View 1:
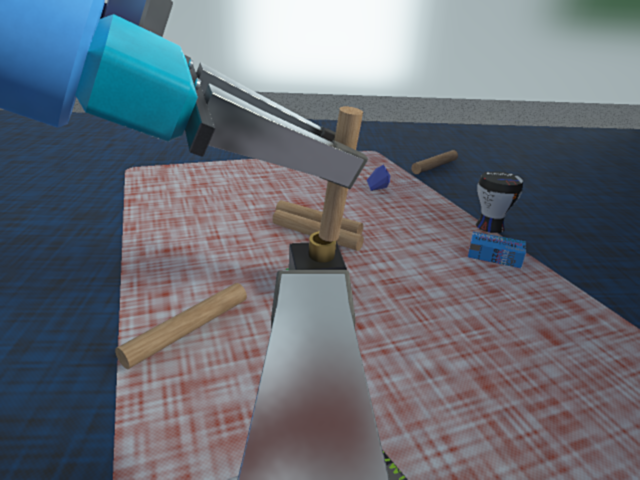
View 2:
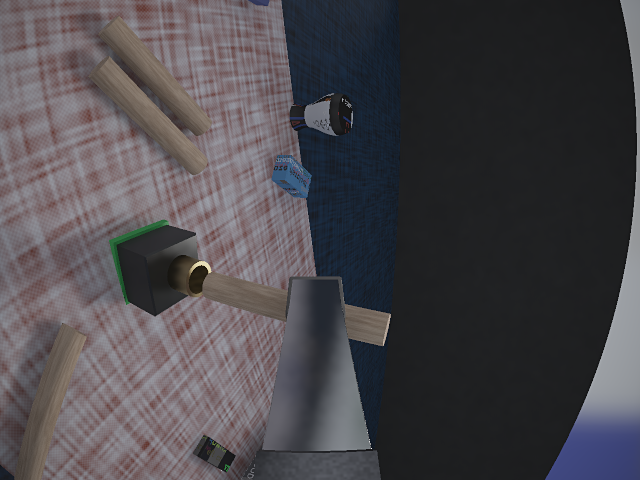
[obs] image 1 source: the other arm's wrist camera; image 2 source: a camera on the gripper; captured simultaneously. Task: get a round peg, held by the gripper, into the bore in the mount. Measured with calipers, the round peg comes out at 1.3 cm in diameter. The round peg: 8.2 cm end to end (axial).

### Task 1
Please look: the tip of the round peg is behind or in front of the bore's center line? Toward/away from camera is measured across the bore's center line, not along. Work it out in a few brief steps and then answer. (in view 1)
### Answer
View 1: tip at [328, 235], bore at [322, 238]
View 2: tip at [210, 285], bore at [199, 279]
Let g be the gap along the axis, d the offset away from view 1's camera, and s the offset to the right in view 1
s ≈ 3.7 mm
In view 1 it looks 2.4 mm out along the axis: 0.83 g + 0.56 d = 2.4
In view 2 it looks 0.6 mm across the axis (down is positive): -0.92 d - 0.4 s = 0.6
Solving: g = 4.4 mm, d = -2.3 mm
So: in front
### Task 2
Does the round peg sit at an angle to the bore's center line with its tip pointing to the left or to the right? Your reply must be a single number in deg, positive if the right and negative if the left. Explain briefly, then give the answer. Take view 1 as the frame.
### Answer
Tip at [328, 235]
50 mm back along its center line: [341, 164]
If it were straight, that would be at [334, 164]
The difference has a component of 6.7 px to the right
At about 1.71 px/mm, that's 6.7 / 1.71 = 3.9 mm
Its tail end leans asin(3.9 / 50) = 4° that way, so its tip points to the left
So: -4
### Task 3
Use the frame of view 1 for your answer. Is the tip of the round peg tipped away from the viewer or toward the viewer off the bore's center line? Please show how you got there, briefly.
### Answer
If it were straight, the round peg would be seen about 56° from end-on
It's seen about 58° from end-on
Its tail end leans 58 - 56 = 2° away from the viewer, so its tip points toward the viewer
So: toward
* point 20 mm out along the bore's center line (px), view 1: [324, 212]
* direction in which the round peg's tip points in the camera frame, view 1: [-0.15, 0.83, 0.55]
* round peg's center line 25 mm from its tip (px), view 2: [256, 298]
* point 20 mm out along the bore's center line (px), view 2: [232, 291]
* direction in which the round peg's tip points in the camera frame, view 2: [-0.94, -0.17, 0.30]
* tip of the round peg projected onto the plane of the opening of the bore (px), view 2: [204, 282]
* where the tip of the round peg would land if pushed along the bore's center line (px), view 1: [328, 241]
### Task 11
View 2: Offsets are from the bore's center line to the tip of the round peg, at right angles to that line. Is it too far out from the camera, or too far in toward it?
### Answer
Too far out from the camera, 4.3 mm.
